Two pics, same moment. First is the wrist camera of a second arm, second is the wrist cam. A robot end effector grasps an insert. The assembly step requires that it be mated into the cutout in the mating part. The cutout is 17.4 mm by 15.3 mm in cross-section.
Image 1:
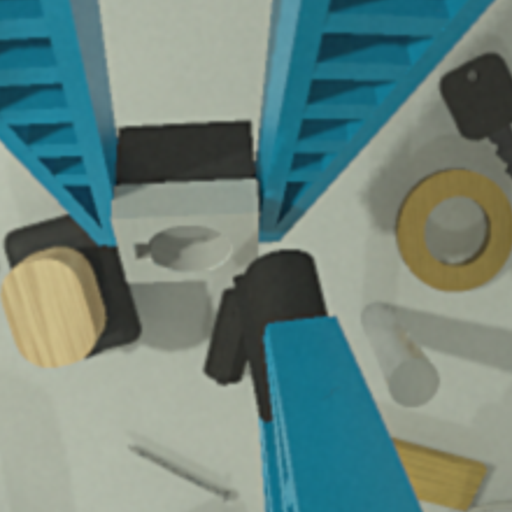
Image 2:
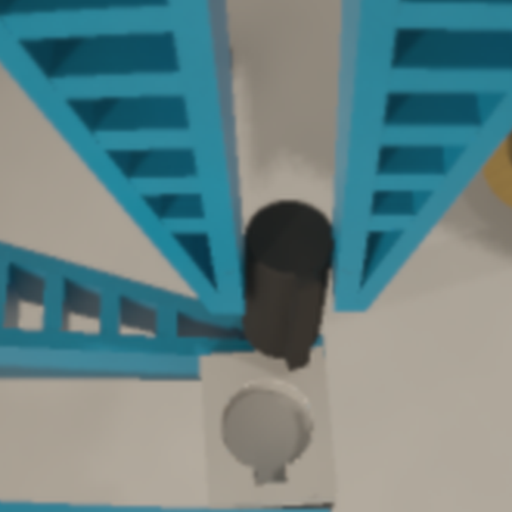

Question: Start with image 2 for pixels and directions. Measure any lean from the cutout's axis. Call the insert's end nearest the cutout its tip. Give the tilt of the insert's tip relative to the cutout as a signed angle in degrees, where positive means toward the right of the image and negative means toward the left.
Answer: -2.3°

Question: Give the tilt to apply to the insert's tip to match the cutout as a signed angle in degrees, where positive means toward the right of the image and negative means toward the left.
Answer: +2.3°

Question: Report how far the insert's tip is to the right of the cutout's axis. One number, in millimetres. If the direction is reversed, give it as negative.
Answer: 2.6

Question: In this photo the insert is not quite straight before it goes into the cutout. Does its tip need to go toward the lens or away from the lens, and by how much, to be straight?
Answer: Away from the lens, 7.7°

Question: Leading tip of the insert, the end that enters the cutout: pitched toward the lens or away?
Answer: Toward the lens

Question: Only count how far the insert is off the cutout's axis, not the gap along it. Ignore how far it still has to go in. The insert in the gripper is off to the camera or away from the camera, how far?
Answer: Away from the camera, 16.9 mm.

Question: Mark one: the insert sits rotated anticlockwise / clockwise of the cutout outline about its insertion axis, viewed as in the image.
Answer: anticlockwise

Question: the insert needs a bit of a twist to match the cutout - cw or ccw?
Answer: cw
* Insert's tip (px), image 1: (279, 266)
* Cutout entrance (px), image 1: (188, 250)
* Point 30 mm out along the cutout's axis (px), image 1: (189, 402)
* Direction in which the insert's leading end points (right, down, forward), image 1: [-0.14, -0.86, 0.49]
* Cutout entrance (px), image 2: (267, 424)
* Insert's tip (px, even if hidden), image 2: (281, 324)
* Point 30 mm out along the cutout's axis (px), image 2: (265, 374)
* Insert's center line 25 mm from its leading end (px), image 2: (289, 248)
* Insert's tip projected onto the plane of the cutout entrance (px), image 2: (281, 328)
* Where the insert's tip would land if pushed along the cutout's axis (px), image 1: (278, 257)

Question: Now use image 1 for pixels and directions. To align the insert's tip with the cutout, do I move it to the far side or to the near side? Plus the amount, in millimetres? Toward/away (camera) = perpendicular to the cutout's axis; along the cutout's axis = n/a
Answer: Near side, 3.9 mm

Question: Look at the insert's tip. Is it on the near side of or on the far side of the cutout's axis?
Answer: Far side

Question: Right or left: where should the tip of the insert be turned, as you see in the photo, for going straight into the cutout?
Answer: right
